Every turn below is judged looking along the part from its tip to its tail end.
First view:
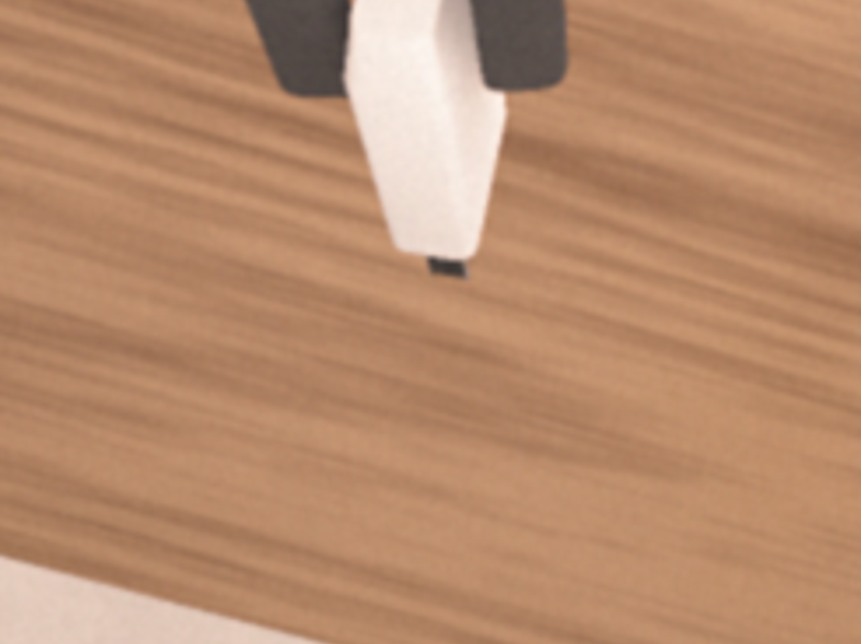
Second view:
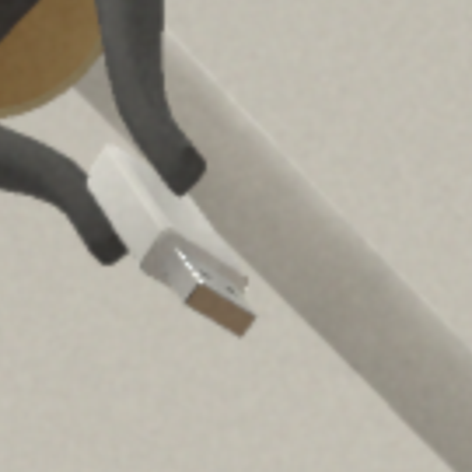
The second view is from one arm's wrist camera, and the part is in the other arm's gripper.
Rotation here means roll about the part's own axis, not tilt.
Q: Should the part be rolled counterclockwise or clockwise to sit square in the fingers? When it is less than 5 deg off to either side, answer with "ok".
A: Clockwise
